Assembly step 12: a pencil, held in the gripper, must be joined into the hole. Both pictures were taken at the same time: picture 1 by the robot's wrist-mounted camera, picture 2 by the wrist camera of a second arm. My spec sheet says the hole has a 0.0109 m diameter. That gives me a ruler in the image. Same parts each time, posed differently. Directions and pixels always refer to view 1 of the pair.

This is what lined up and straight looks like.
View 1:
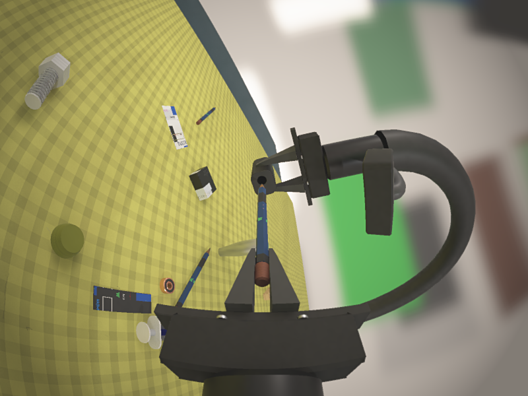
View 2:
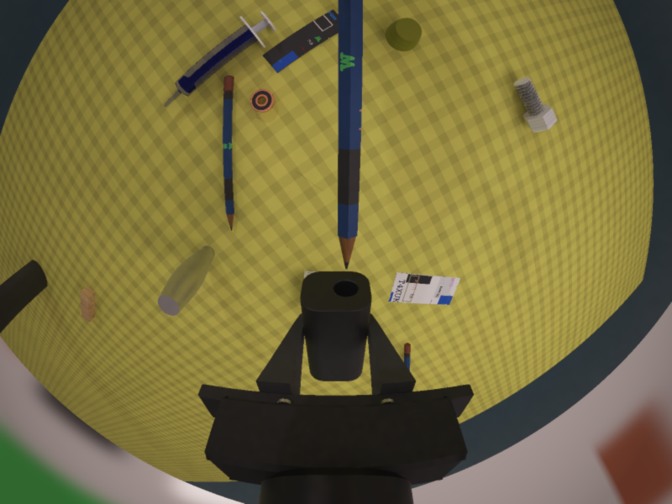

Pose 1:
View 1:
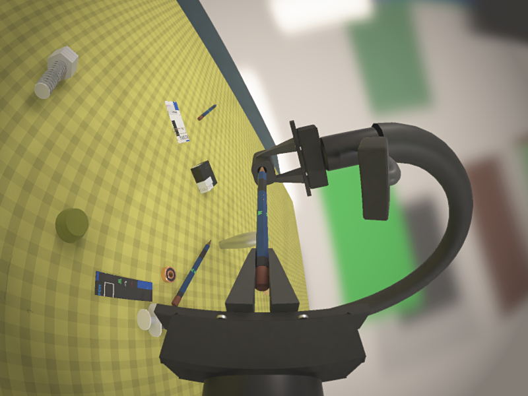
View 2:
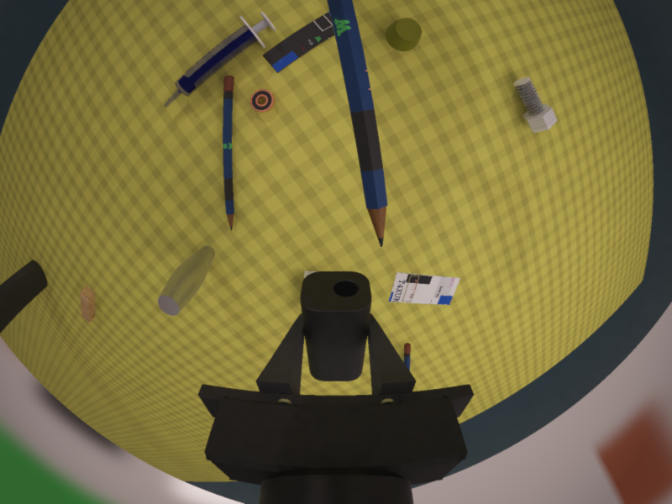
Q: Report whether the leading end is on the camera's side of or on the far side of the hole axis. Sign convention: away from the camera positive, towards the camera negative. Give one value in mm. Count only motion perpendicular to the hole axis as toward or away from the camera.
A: -14

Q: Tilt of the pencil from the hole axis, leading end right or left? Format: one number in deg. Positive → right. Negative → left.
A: 0

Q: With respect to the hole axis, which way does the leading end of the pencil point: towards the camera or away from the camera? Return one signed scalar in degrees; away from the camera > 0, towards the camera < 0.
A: -11
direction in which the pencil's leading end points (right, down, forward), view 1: [-0.01, -0.61, 0.80]
